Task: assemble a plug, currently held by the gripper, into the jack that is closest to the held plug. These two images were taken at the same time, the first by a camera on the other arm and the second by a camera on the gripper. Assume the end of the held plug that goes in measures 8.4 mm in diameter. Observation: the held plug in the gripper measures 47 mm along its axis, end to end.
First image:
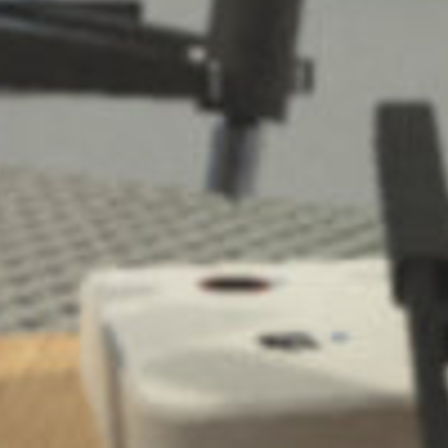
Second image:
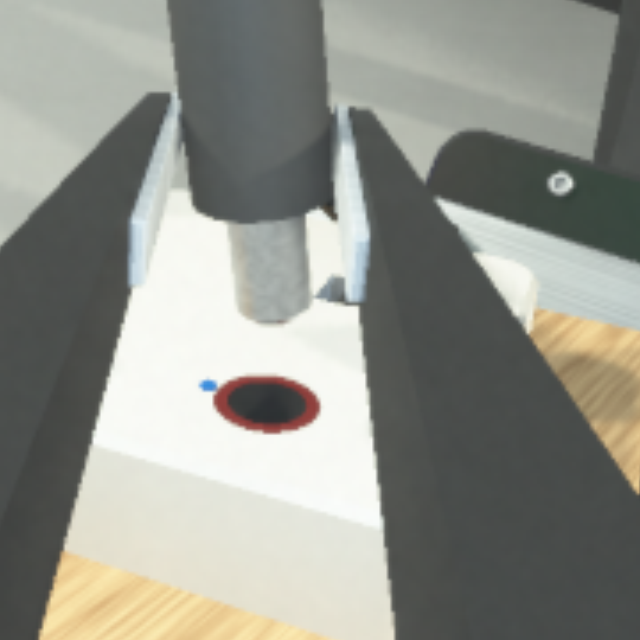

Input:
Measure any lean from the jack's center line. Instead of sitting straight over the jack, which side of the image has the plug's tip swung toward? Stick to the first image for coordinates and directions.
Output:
Left
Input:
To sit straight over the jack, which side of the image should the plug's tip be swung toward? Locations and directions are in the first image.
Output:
Right
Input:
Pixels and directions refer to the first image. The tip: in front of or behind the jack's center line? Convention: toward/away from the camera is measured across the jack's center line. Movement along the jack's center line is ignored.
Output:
Behind
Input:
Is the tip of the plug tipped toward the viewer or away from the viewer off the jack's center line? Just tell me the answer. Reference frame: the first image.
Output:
Toward
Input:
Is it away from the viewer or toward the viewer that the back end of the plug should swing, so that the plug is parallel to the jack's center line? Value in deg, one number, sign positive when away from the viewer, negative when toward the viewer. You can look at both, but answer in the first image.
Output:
-6
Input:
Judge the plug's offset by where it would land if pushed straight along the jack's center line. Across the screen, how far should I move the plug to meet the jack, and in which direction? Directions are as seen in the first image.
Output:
1.4 mm to the right
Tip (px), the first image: [227, 202]
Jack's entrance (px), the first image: [235, 284]
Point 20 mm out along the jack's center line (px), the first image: [237, 162]
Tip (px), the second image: [275, 313]
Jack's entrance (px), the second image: [267, 402]
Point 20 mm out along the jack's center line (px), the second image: [280, 244]
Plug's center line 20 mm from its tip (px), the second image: [258, 140]
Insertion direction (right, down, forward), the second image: [-0.08, 0.93, 0.35]
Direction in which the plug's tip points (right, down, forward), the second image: [0.08, 0.93, 0.36]
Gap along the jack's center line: 12.9 mm
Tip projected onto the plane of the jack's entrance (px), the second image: [266, 415]
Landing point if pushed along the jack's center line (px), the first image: [226, 281]
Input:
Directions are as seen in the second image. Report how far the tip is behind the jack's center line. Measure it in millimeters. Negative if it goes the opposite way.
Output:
-2.6
